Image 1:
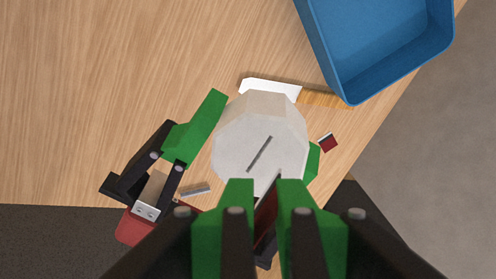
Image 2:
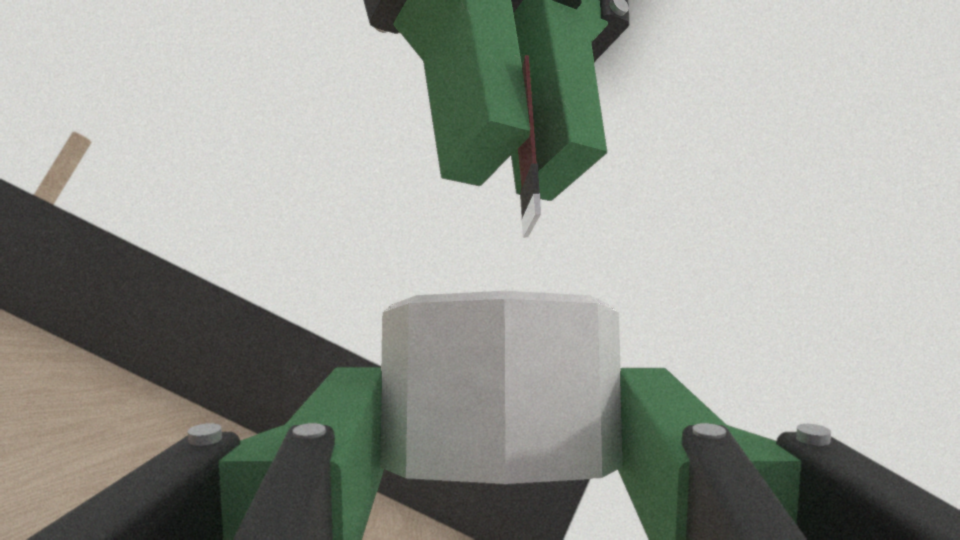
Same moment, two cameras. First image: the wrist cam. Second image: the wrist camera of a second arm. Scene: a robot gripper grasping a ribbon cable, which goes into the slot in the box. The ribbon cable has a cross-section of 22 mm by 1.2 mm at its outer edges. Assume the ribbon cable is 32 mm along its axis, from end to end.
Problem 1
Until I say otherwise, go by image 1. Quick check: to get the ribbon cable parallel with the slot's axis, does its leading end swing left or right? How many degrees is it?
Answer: left, 2.9°
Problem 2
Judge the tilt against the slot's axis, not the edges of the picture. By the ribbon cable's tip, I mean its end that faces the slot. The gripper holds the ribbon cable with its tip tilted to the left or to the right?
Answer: The tip is tilted to the right.
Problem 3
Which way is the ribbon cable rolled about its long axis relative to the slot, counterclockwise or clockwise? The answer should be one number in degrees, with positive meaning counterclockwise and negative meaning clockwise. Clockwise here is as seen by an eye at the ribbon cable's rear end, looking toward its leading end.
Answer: +2.7
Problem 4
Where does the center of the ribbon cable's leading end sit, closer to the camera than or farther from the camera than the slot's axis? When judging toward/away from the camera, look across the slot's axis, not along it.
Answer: farther
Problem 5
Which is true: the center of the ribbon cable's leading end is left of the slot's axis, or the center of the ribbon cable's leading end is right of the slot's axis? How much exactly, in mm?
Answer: right, 5.1 mm
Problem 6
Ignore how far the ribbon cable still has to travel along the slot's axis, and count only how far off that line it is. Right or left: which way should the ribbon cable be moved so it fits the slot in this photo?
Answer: left
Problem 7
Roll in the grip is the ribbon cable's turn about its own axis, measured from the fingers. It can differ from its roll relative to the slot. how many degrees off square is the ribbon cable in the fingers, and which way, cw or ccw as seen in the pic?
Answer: 27.0° cw
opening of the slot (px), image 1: (258, 154)
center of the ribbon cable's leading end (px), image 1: (268, 187)
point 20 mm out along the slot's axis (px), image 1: (256, 179)
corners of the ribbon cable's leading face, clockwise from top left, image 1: (279, 167), (281, 169), (257, 206), (255, 204)
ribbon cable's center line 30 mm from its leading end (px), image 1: (262, 233)
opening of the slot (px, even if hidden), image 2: (494, 305)
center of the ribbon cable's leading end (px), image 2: (531, 226)
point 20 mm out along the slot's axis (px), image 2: (494, 211)
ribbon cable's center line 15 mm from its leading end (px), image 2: (526, 156)
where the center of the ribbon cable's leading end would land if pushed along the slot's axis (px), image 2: (532, 303)
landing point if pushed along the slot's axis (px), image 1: (268, 168)
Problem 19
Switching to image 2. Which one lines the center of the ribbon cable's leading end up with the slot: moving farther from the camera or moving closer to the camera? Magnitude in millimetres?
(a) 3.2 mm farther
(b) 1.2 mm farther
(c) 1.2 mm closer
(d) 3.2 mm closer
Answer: a
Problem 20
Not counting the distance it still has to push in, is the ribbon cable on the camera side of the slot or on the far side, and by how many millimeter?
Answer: On the camera side, 3.2 mm.
